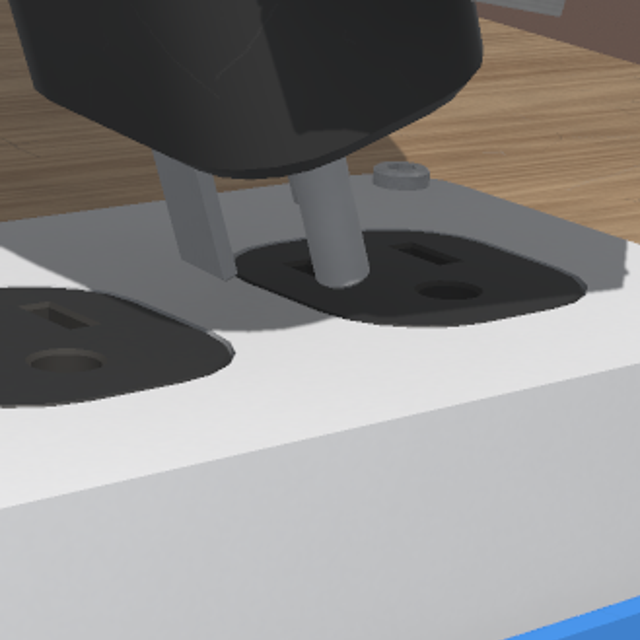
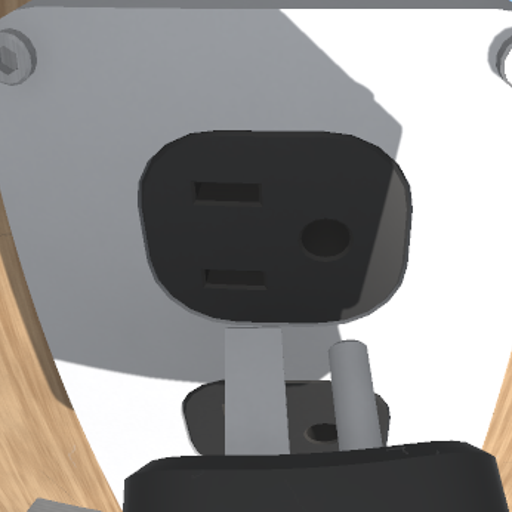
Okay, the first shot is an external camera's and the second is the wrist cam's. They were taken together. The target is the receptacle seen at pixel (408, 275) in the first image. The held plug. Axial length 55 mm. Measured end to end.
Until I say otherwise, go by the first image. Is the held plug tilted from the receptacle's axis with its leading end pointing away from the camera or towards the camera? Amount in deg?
14.1 deg away
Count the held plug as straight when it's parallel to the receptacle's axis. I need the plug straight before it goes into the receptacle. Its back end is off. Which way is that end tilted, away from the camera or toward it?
Toward the camera.
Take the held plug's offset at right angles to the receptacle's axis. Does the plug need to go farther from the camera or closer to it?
Farther from the camera, by 10.9 mm.
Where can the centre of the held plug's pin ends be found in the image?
(302, 257)
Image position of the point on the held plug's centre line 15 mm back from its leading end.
(267, 106)
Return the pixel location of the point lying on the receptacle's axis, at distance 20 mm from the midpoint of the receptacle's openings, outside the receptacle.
(412, 65)
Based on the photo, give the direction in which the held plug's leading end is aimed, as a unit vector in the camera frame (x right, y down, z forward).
[0.05, 0.79, 0.61]
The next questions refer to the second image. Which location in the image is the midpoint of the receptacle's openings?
(274, 240)
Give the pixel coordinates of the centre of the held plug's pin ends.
(299, 349)
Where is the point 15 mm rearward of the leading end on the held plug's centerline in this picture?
(308, 462)
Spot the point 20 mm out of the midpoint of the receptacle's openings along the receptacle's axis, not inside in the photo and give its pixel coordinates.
(264, 370)
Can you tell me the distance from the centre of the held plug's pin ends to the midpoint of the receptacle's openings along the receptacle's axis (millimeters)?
4.3
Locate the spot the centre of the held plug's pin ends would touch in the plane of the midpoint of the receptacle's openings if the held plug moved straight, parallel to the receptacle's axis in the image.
(299, 325)
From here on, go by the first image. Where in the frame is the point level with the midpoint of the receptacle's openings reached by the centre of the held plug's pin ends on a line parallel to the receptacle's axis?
(302, 303)
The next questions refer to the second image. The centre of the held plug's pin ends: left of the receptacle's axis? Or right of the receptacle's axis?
right
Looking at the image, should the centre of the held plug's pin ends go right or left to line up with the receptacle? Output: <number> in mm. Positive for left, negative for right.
3.4
